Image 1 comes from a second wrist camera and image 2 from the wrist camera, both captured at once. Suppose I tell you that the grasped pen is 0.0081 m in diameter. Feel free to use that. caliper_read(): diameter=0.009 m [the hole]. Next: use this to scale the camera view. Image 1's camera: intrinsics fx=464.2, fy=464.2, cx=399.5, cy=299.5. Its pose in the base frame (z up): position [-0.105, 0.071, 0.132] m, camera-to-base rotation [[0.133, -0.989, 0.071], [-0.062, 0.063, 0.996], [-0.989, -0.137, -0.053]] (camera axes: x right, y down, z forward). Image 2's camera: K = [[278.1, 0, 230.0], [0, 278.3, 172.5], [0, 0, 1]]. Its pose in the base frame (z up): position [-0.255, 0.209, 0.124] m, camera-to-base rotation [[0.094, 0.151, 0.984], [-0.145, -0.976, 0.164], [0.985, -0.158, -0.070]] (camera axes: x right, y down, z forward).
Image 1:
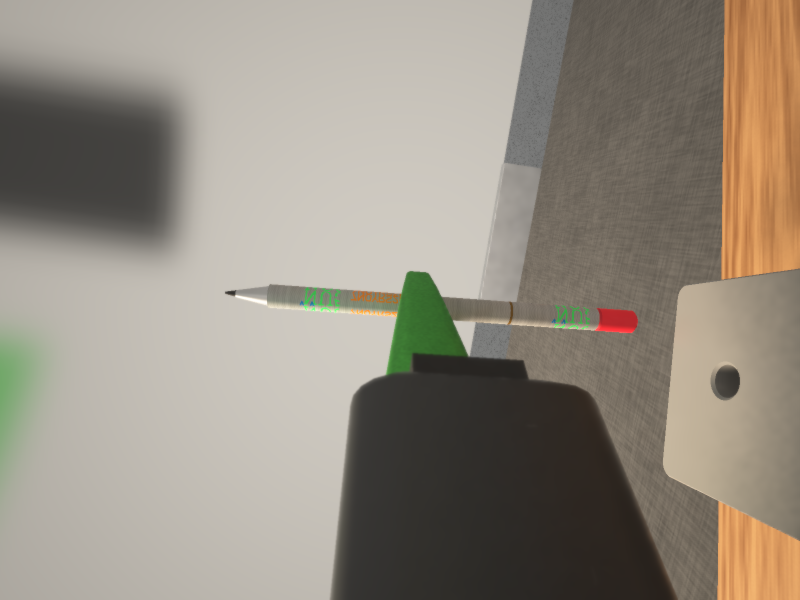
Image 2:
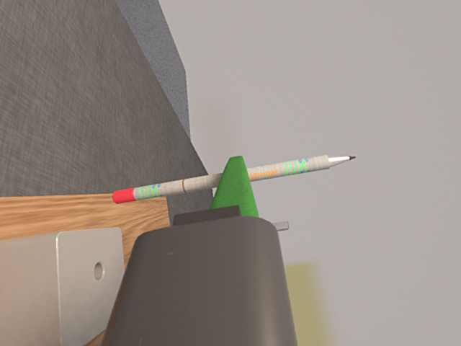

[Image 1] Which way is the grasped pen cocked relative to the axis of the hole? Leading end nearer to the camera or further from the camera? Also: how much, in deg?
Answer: 0°
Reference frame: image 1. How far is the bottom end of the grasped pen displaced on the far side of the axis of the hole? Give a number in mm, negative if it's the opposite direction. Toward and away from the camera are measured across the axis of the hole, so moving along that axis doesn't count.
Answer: 41.4
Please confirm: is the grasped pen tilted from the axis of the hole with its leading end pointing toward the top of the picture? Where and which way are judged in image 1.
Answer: yes
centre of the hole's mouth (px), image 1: (724,380)
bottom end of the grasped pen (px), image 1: (633,321)
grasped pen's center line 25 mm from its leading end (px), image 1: (565,317)
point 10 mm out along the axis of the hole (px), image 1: (689,376)
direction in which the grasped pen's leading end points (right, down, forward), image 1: [1.00, 0.07, 0.06]
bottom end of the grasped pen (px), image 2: (115,197)
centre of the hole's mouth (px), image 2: (99,271)
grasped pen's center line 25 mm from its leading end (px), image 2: (153,191)
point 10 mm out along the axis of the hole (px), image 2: (117,268)
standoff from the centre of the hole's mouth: 3.7 mm
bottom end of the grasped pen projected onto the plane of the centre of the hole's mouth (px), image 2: (109,198)
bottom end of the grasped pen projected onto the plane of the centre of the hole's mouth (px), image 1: (642,323)
